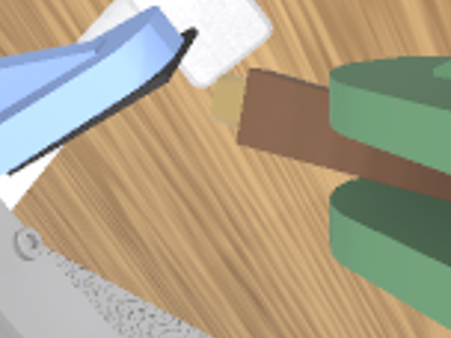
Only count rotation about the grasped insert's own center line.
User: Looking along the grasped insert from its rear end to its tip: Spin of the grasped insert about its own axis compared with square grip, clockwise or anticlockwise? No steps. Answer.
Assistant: Clockwise
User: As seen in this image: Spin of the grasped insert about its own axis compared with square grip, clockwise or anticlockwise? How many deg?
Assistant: Clockwise, 12 deg
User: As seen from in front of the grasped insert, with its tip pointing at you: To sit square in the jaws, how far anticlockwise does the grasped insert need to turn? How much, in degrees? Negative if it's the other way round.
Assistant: -12
